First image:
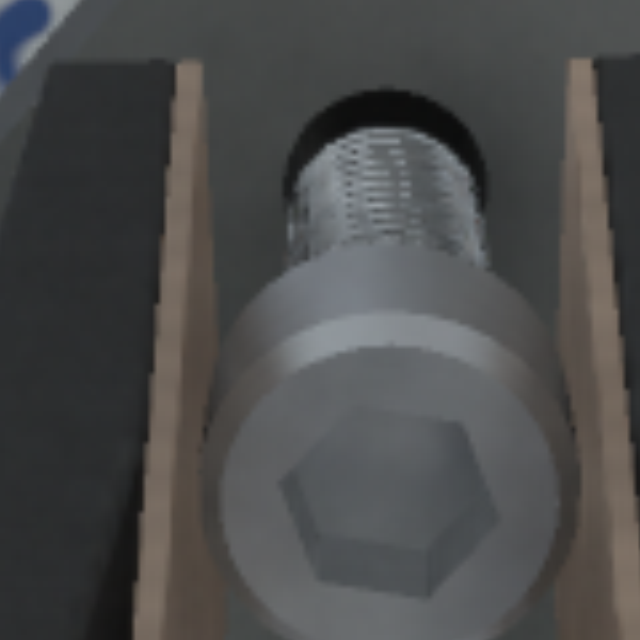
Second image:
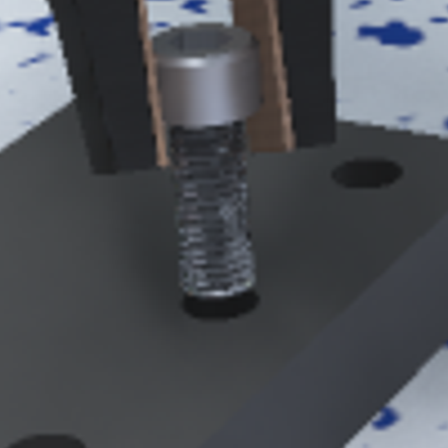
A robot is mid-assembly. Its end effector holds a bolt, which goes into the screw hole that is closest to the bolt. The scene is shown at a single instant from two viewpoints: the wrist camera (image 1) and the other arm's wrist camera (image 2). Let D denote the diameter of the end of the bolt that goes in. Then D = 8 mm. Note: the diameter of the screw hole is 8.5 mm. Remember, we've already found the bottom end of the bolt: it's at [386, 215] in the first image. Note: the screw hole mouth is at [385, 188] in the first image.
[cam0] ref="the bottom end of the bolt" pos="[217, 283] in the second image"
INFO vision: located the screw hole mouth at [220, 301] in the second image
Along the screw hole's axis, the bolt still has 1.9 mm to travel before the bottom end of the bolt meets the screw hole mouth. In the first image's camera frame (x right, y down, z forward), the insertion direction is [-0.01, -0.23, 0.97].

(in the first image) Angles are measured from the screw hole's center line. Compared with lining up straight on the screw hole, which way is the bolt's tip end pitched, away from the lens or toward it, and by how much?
Toward the lens, 2°

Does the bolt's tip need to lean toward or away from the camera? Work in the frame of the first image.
It needs to lean away from the camera.

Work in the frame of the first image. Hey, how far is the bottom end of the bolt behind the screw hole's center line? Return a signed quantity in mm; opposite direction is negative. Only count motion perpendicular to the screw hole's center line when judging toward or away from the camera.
1
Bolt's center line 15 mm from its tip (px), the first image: [388, 352]
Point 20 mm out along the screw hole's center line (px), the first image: [396, 348]
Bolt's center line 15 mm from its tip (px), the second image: [208, 154]
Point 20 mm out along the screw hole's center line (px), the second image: [205, 132]
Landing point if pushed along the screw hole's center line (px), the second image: [219, 299]
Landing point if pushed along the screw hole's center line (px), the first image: [385, 201]
